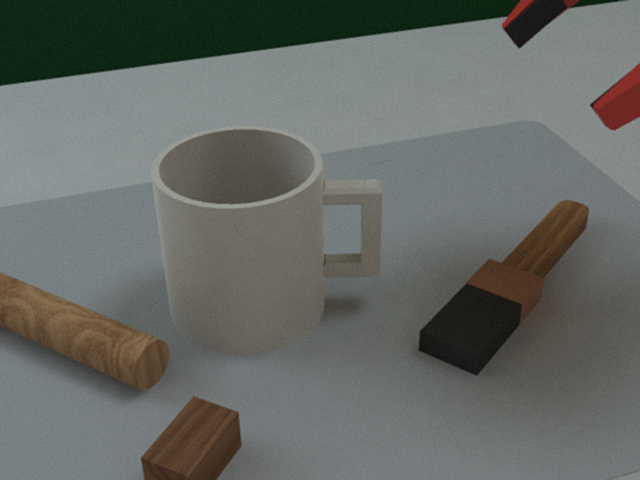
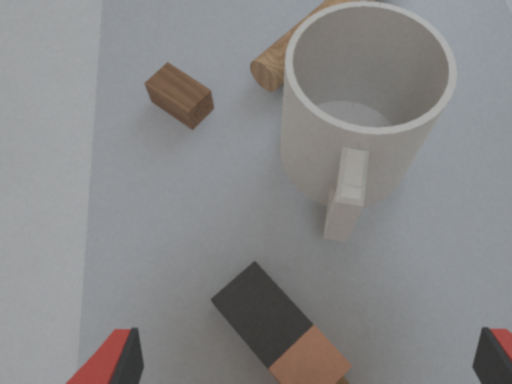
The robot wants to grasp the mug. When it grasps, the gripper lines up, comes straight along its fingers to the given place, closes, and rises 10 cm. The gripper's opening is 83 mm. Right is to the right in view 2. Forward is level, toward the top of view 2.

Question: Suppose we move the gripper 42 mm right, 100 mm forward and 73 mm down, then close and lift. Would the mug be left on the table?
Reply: No.
